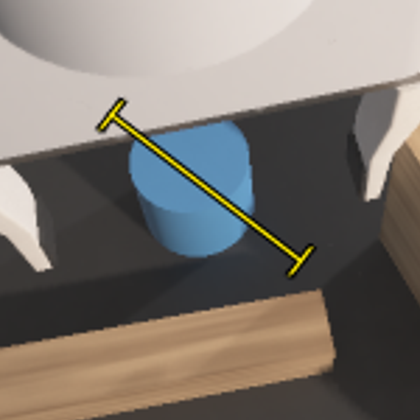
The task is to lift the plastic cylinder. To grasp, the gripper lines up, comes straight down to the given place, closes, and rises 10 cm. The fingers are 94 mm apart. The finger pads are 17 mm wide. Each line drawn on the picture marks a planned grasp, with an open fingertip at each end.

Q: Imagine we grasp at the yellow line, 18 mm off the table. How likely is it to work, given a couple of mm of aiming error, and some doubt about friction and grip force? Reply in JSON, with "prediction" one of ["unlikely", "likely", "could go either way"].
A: {"prediction": "likely"}
